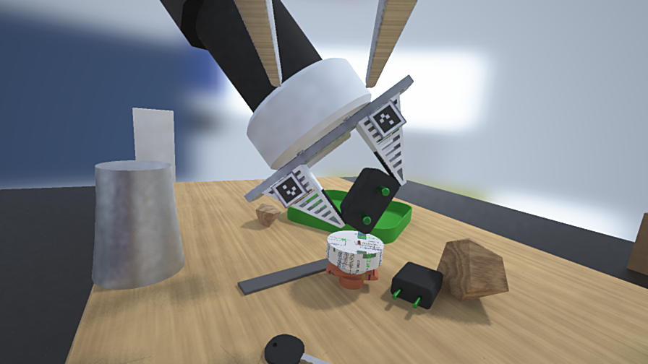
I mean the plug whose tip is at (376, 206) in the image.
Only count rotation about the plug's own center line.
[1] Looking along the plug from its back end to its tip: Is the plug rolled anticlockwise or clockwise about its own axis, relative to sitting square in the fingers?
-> Clockwise
